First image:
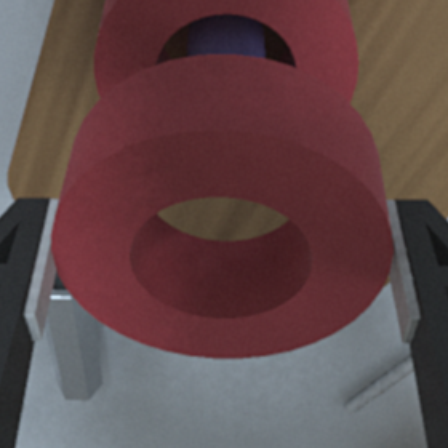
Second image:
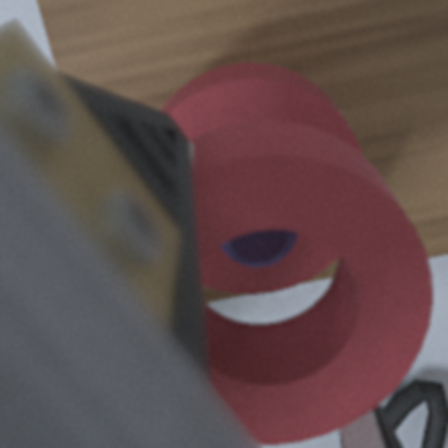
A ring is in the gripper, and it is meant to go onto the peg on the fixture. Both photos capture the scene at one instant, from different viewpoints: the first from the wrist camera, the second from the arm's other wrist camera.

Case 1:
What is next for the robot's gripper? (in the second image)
It's lined up and straight, so slide it straight on.
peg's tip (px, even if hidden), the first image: [225, 153]
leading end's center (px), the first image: [224, 184]
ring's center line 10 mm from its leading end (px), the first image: [221, 240]
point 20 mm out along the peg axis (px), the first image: [225, 261]
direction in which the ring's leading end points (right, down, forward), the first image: [0.04, -0.73, 0.68]
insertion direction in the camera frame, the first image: [0.01, -0.72, 0.69]
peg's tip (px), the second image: [258, 235]
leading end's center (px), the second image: [262, 255]
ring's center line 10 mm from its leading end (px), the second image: [268, 293]
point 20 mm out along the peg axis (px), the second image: [266, 307]
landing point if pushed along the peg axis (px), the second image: [259, 236]
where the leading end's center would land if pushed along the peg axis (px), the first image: [224, 153]
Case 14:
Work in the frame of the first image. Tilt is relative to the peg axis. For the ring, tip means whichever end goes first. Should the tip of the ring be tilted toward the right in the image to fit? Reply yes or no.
no
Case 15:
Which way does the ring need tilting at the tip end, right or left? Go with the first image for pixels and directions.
Left
